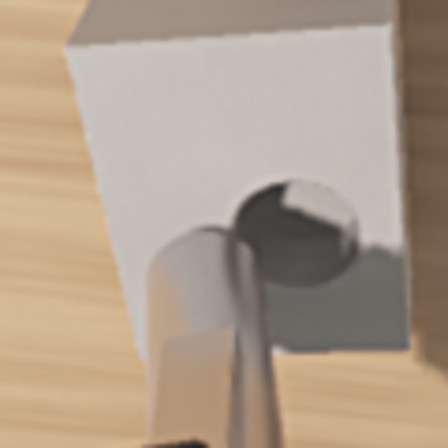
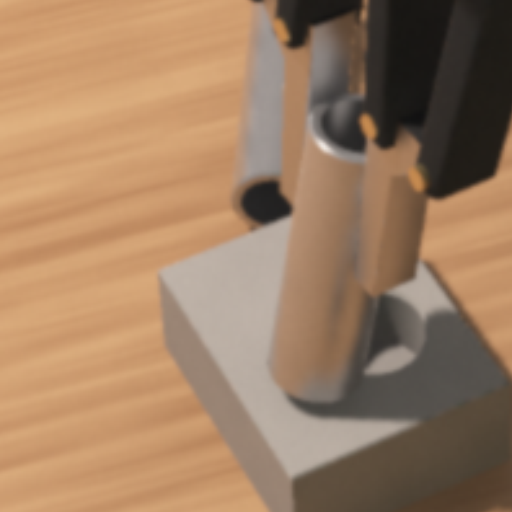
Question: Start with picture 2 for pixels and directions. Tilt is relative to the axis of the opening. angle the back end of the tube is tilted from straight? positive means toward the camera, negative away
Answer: -5°

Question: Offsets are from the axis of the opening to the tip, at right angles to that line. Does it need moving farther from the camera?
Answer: Yes.

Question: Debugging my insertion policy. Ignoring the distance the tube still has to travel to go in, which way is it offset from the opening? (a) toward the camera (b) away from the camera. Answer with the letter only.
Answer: a

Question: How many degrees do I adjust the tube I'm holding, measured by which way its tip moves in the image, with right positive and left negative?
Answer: 10°

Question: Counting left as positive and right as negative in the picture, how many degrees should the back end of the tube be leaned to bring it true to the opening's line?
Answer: 10°

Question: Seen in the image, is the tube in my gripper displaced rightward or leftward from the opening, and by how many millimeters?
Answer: Leftward, 12 mm
